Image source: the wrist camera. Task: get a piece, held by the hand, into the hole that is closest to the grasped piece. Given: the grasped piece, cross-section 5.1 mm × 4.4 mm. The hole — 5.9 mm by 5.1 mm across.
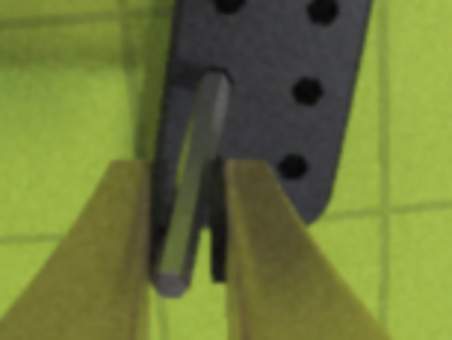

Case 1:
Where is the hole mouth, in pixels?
x=215, y=81
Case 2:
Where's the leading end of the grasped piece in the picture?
x=214, y=83
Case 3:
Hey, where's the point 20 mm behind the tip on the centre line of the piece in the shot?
x=199, y=153
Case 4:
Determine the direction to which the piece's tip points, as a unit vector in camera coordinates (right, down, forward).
[0.13, -0.43, 0.89]
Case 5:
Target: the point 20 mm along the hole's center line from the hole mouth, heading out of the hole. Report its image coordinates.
x=219, y=140
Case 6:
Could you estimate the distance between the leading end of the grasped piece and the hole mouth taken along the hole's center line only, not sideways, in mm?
0.5
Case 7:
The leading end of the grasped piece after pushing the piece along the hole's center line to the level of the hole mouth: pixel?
x=214, y=81
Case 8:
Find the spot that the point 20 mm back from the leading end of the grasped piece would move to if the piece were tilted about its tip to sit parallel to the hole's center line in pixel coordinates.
x=218, y=142
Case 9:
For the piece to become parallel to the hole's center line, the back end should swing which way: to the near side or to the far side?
Near side
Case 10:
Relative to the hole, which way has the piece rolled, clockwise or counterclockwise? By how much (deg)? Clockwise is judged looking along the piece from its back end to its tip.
7° counterclockwise
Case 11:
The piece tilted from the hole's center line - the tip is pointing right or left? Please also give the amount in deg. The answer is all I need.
8° right
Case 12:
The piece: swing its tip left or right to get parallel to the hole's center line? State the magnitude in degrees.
8° left
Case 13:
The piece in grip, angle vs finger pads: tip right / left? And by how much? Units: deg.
8° right
